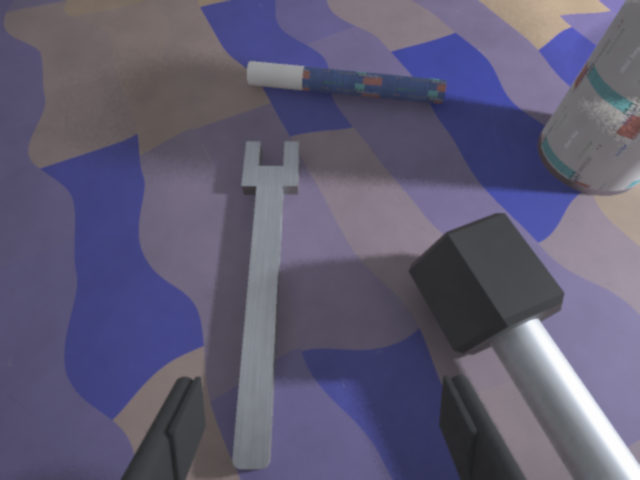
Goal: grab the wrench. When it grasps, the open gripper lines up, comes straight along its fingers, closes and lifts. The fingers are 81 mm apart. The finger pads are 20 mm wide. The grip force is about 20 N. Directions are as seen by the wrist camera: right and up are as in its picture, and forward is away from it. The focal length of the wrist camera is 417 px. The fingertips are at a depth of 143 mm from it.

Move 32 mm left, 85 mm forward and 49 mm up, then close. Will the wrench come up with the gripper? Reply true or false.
true

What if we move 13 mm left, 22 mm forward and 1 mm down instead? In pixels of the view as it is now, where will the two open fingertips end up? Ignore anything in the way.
(186, 381) and (392, 380)

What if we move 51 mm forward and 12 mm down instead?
(234, 384) and (408, 383)
